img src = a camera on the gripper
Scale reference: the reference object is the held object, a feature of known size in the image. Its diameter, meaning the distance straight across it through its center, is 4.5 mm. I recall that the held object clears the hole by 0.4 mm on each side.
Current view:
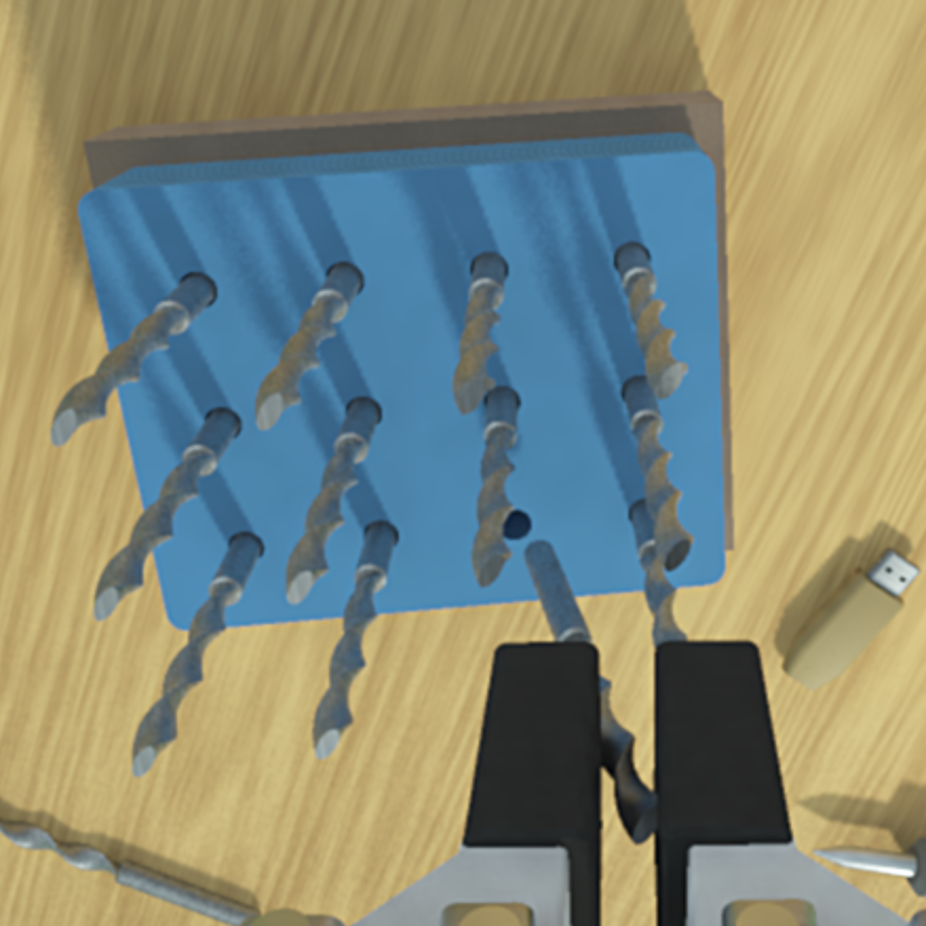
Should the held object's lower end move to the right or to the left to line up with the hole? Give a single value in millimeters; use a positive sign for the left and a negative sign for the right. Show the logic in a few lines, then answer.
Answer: Leading end at (538, 553), hole at (514, 524)
Gap along the axis ≈ 9.1 mm
Pushed straight in, it lands at (538, 524)
Its miss has a component of 24.1 px to the right
Scale that way ≈ 6.58 px/mm
Offset = 24.1 / 6.58 = 3.7 mm
Answer: 3.7

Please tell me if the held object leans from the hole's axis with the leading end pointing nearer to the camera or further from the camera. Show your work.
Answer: Leading end at (538, 553)
50 mm back along its center line: (612, 736)
If it were straight, that would be at (540, 785)
The difference has a component of 42.5 px nearer to the camera
At about 7.86 px/mm, that's 42.5 / 7.86 = 5.4 mm
Its tail end leans asin(5.4 / 50) = 6° that way, so its leading end points further from the camera
Answer: further

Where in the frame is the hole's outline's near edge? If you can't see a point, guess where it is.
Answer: (514, 509)

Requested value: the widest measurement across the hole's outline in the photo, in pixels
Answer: 35 px

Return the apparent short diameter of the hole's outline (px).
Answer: 31 px

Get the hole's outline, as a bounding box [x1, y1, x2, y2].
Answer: [496, 509, 531, 540]

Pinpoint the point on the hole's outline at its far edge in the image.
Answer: (514, 540)

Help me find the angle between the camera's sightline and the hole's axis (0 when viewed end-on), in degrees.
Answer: 28°

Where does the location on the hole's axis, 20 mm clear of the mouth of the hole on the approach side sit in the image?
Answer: (512, 593)

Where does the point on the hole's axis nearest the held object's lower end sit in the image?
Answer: (513, 553)
